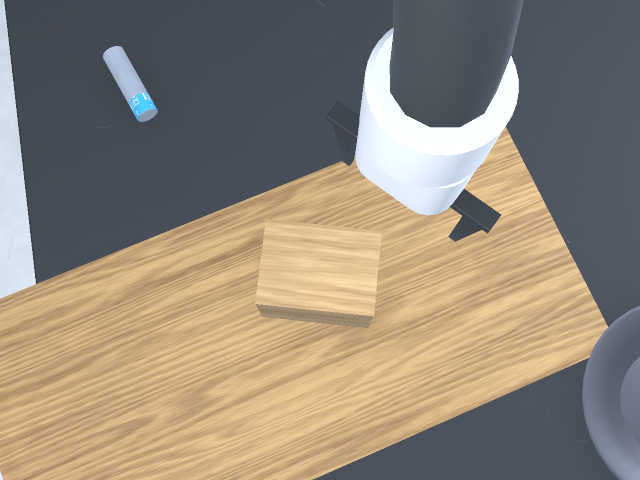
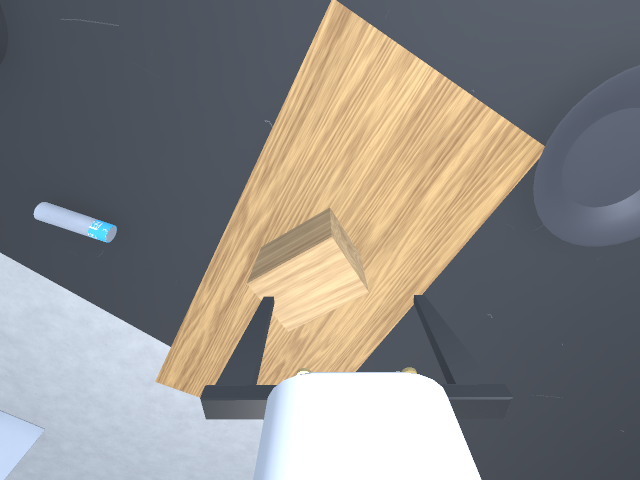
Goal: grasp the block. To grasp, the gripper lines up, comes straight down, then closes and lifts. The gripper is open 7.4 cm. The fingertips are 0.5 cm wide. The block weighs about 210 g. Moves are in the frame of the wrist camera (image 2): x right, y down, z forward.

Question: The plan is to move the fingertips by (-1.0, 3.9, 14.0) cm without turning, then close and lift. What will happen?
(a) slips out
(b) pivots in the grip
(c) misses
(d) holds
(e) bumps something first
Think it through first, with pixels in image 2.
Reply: Open fingertips: (285, 311) and (359, 310)
Their height above the table: 4.1 cm
Way in: clear.
The fingers overlap it by 2.6 cm from their tips.
They meet a corner or a slope.
That's too steep for friction to hold.
Answer: a
